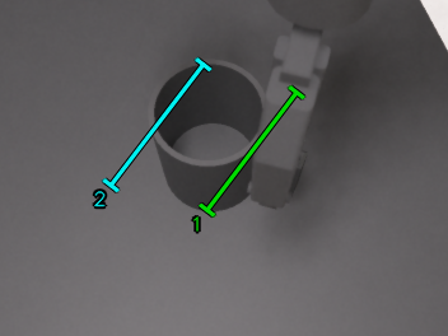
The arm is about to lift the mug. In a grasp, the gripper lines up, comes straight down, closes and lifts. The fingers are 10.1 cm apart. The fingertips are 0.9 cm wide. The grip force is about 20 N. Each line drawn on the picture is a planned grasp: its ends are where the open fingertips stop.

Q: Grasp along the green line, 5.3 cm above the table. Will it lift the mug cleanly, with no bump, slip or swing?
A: Yes
